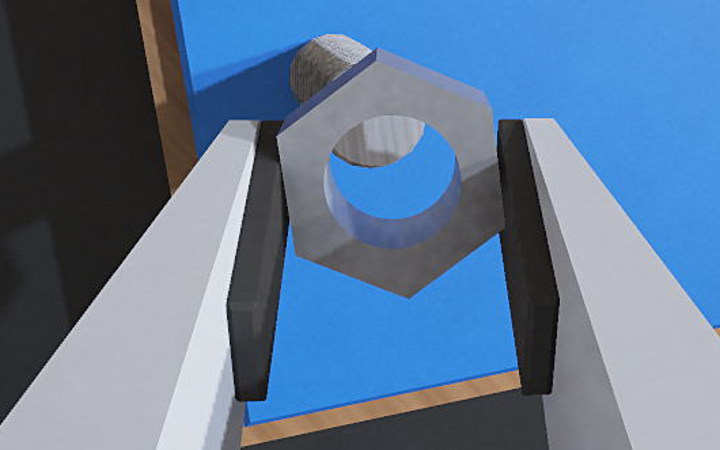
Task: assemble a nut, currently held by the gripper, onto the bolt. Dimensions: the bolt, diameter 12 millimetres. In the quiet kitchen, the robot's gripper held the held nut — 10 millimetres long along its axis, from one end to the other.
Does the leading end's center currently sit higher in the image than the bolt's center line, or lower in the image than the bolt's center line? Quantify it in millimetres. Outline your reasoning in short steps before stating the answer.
Leading end at x=392, y=158, bolt at x=373, y=115
Gap along the axis ≈ 11.1 mm
Pushed straight on, it lands at x=375, y=139
Its miss has a component of 24.2 px down in the image
Scale that way ≈ 9.2 px/mm
Offset = 24.2 / 9.2 = 2.6 mm
So: 2.6 mm lower

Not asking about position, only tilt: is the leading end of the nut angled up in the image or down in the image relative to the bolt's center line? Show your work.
Leading end at x=392, y=158
10 mm back along its center line: x=392, y=182
If it were straight, that would be at x=411, y=178
The difference has a component of 3.2 px down in the image
At about 10.88 px/mm, that's 3.2 / 10.88 = 0.3 mm
Its back end leans asin(0.3 / 10) = 2° that way, so its leading end points up in the image
So: Up

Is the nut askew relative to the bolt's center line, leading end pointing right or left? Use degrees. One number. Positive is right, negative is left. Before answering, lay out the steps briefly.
Leading end at x=392, y=158
10 mm back along its center line: x=392, y=182
If it were straight, that would be at x=411, y=178
The difference has a component of 18.4 px left
At about 10.96 px/mm, that's 18.4 / 10.96 = 1.7 mm
Its back end leans asin(1.7 / 10) = 10° that way, so its leading end points right
So: 10

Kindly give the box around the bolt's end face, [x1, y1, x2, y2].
[319, 62, 425, 168]

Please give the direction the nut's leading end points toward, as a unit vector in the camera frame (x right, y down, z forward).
[-0.07, -0.21, 0.97]
